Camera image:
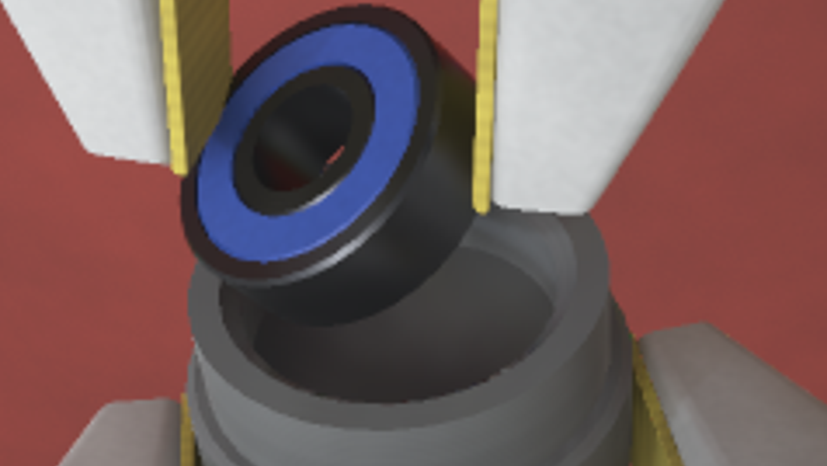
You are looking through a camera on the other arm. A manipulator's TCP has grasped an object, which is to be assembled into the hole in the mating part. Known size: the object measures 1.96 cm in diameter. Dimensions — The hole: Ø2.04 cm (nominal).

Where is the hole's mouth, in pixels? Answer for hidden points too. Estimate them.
(396, 274)
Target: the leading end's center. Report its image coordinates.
(359, 184)
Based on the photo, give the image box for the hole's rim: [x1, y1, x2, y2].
[237, 176, 558, 390]
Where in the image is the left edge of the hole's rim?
(237, 293)
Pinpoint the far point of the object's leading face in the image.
(331, 80)
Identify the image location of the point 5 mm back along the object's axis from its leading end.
(312, 145)
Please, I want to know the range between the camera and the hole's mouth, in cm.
8.9 cm
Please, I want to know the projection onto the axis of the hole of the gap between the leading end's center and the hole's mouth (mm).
5.8
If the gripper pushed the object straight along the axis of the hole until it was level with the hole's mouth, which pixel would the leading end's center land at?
(369, 253)
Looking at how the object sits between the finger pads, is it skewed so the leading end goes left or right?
Right
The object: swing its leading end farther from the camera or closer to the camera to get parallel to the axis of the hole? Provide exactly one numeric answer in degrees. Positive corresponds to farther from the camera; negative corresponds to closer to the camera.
-14
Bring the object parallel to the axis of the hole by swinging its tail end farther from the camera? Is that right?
Yes
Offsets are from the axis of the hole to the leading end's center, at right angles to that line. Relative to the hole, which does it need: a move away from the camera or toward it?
toward
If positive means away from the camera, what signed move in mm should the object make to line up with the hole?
-2.4 mm
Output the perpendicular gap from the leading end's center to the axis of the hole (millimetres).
2.8
